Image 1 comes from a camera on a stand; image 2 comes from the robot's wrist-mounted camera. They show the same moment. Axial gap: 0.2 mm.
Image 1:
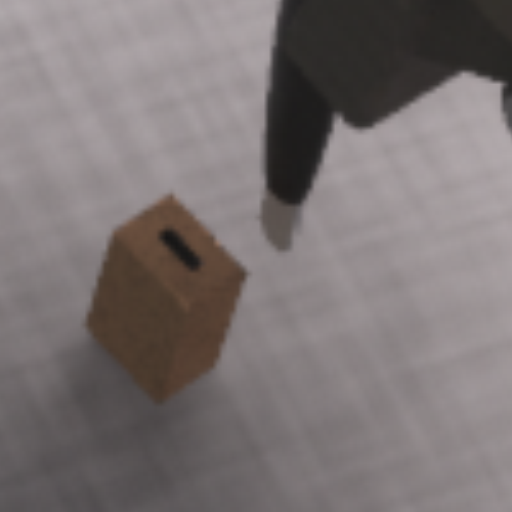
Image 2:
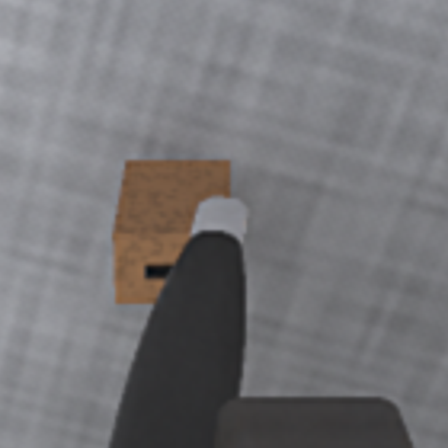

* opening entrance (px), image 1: (180, 249)
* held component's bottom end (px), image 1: (275, 243)
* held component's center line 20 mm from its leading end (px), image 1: (304, 88)
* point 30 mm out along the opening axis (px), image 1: (249, 33)
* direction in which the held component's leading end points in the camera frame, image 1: [-0.01, 0.61, 0.79]
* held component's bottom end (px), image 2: (224, 200)
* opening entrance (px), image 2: (171, 272)
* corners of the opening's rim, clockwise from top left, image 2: (145, 265), (197, 265), (197, 279), (145, 278)
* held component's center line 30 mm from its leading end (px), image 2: (171, 438)
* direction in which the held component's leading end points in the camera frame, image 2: [0.19, -0.47, 0.86]
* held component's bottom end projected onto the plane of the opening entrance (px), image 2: (224, 199)
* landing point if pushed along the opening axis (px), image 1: (274, 245)
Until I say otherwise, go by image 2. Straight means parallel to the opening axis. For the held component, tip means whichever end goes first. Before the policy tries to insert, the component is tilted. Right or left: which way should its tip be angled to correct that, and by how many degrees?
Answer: Left, 5.5 degrees
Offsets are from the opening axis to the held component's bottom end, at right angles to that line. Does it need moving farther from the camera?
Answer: Yes.
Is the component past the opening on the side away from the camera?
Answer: No
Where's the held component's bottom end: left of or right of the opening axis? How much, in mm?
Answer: right, 3.9 mm
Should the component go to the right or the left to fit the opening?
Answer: It should go to the left.
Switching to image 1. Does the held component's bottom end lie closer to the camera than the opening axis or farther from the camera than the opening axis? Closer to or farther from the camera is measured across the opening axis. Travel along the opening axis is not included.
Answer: farther
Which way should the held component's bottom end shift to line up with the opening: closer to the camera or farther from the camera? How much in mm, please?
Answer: closer, 3.2 mm
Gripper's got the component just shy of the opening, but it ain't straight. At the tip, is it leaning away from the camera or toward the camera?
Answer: Toward
